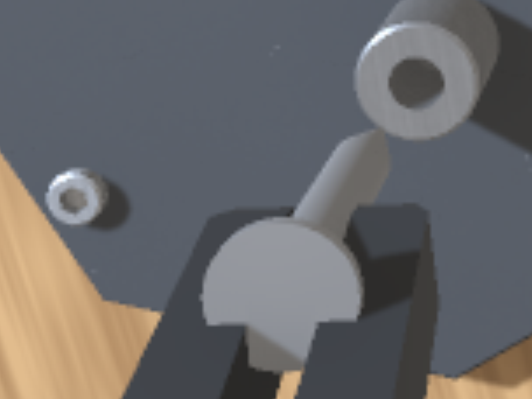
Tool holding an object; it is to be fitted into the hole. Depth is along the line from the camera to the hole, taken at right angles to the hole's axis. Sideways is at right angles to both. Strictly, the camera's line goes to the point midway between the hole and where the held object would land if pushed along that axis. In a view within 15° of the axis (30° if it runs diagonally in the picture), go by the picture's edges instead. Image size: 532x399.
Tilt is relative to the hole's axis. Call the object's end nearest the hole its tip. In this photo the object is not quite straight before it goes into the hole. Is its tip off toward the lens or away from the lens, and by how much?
Away from the lens, 2°
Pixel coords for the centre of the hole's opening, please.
x=416, y=83
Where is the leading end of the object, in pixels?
x=380, y=131
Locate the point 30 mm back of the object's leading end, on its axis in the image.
x=282, y=296
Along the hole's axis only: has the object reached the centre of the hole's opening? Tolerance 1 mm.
No
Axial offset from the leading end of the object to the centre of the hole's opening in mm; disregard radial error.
12 mm
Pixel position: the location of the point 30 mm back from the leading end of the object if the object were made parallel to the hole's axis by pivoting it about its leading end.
x=271, y=309
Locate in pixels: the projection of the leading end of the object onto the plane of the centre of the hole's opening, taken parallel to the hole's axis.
x=411, y=79
